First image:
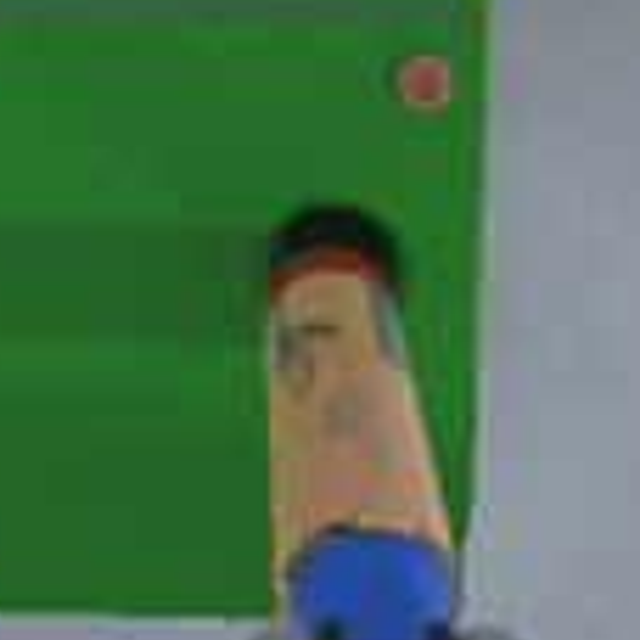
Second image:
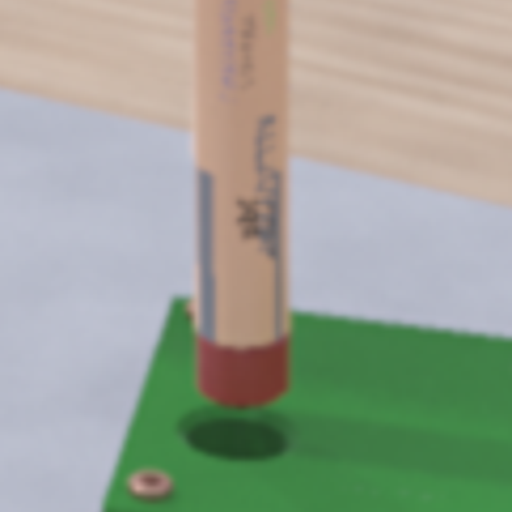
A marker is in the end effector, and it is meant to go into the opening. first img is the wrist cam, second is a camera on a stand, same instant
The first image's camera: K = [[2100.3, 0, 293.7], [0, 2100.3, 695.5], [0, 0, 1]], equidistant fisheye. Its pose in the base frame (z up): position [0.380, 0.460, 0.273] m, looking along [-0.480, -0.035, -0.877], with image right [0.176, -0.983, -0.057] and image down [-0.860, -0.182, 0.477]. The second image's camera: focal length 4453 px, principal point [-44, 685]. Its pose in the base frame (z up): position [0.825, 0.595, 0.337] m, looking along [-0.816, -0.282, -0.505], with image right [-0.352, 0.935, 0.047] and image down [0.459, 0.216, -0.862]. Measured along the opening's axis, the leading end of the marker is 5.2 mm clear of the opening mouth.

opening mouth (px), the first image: [331, 272]
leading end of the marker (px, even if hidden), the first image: [328, 306]
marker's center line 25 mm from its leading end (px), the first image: [339, 386]
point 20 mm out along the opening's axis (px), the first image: [322, 336]
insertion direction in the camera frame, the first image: [0.06, -0.48, 0.88]
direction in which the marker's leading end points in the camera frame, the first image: [-0.02, -0.45, 0.89]
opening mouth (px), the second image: [238, 432]
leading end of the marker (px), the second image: [243, 390]
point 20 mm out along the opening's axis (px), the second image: [250, 293]
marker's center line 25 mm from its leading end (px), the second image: [242, 216]
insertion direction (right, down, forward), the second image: [-0.05, 0.86, 0.50]
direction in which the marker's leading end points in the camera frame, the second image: [0.04, 0.86, 0.52]
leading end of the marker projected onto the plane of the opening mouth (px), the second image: [240, 426]
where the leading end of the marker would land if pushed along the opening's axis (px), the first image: [330, 290]

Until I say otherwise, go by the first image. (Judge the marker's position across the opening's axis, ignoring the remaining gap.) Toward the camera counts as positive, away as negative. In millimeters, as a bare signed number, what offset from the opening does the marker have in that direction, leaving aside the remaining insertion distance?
-2

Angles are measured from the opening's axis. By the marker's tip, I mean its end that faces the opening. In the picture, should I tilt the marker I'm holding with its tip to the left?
No

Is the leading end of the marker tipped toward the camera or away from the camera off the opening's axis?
away

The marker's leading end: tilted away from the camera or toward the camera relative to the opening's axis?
away

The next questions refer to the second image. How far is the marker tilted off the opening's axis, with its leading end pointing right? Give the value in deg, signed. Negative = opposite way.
5

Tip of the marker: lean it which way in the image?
Left
